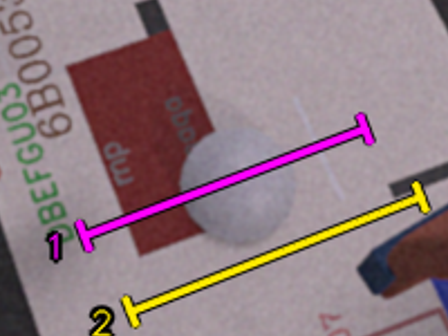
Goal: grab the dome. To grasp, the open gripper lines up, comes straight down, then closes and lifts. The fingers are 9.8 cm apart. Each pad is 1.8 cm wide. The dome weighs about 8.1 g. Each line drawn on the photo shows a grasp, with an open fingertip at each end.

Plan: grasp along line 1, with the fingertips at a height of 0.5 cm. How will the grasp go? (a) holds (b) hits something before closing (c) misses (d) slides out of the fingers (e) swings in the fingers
a
